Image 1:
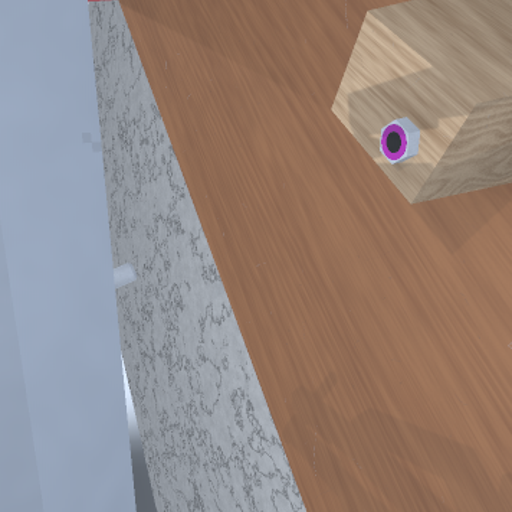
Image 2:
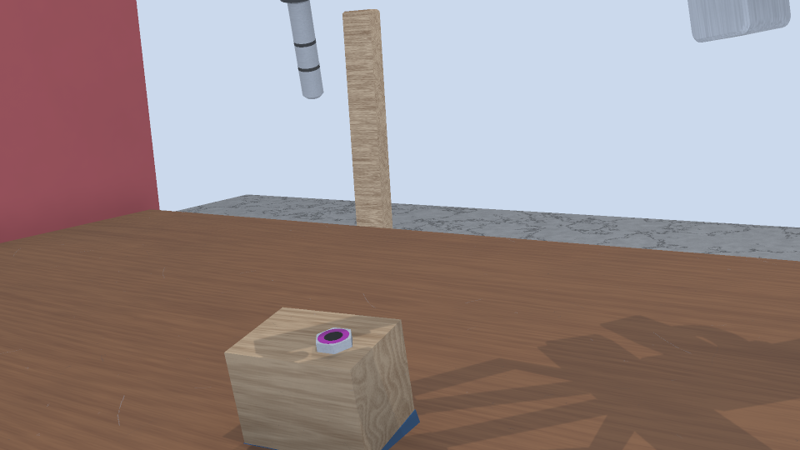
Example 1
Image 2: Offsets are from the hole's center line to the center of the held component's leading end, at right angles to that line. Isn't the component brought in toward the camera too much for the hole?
Yes

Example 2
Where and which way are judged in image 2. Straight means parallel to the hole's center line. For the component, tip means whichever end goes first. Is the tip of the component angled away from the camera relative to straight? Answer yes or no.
yes

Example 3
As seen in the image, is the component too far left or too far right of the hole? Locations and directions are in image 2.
Too far right
